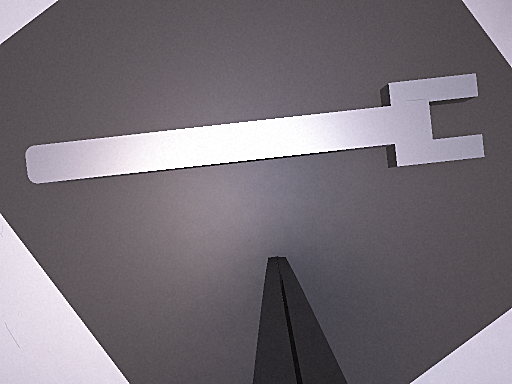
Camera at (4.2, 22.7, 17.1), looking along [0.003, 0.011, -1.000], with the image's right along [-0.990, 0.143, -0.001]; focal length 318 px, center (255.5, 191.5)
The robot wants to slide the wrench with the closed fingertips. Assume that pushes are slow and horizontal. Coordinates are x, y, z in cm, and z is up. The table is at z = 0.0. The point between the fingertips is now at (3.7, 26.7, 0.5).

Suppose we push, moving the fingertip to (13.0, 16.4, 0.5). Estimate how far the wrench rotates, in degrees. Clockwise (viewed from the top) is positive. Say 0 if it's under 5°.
18
